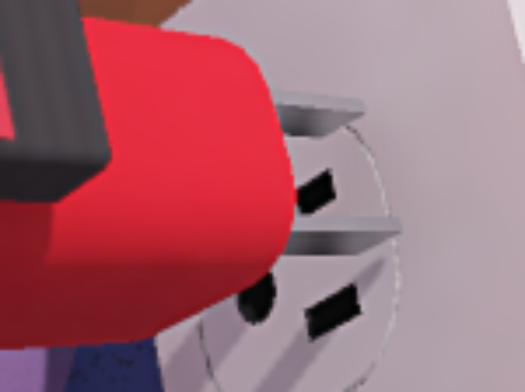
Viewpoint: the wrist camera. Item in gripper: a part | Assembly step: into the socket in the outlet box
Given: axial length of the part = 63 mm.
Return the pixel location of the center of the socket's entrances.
(289,272)
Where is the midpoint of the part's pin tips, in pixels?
(326,197)
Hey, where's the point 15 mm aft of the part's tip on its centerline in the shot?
(215,192)
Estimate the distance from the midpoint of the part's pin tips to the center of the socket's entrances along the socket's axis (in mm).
2.6
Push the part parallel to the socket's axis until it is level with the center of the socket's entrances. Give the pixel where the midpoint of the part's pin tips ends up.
(346,199)
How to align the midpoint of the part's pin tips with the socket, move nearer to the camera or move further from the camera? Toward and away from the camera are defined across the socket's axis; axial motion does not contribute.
further
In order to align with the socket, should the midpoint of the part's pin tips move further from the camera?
yes
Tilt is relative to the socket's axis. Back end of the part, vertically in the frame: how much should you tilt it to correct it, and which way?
3°, up
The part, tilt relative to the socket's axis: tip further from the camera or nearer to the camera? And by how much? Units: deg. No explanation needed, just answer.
8° further
